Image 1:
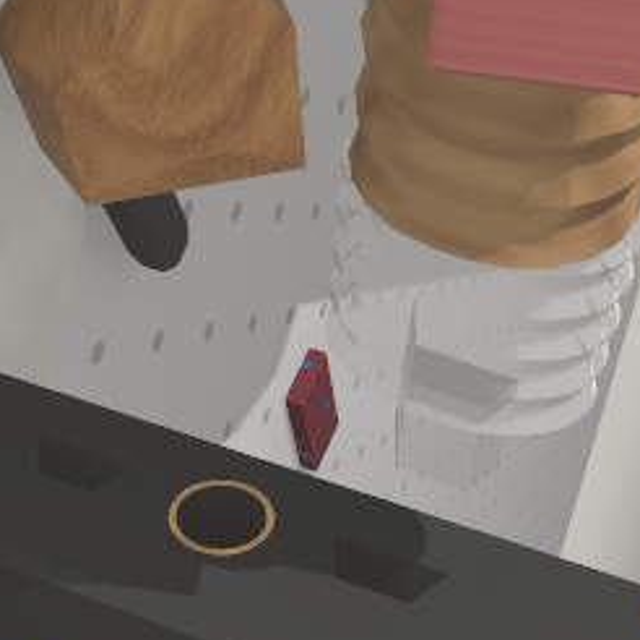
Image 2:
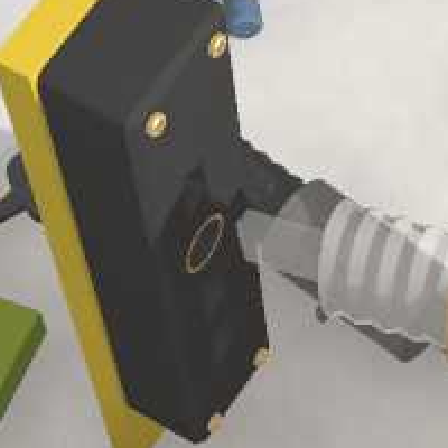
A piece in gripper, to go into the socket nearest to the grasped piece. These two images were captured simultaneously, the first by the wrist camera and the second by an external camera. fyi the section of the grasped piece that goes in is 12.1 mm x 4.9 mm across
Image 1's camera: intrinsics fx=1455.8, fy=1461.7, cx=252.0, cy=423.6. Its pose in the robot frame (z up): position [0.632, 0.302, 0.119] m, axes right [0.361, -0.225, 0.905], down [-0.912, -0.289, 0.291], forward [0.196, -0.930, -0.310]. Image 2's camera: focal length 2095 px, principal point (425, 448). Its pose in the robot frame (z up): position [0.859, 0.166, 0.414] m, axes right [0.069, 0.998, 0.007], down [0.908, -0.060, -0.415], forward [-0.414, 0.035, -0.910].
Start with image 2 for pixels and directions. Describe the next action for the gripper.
Swing the piece's tail end 11.2° down in the image, pivoting on its tip. Move the piece 3 mm up in the image and 5 mm away from the camera. Then push it straight in.
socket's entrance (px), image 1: (381, 572)
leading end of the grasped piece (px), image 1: (437, 463)
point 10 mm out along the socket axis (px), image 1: (388, 508)
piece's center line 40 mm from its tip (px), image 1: (491, 189)
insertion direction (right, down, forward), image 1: [-0.02, 0.76, 0.65]
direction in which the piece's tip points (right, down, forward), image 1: [-0.02, 0.62, 0.79]
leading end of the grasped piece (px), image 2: (245, 231)
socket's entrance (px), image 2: (194, 187)
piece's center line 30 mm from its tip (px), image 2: (401, 277)
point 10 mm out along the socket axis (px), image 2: (240, 211)
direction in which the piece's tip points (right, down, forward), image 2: [-0.93, -0.29, 0.21]
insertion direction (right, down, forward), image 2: [-0.86, -0.47, 0.21]
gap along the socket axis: 14 mm
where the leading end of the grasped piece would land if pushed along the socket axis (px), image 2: (178, 196)
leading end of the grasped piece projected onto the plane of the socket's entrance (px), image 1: (424, 555)
